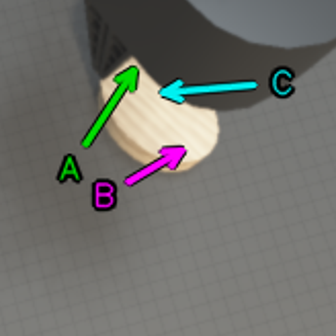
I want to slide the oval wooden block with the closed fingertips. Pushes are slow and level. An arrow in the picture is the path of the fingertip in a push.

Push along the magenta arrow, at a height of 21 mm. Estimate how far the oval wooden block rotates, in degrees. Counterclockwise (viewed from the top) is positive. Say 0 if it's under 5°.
25
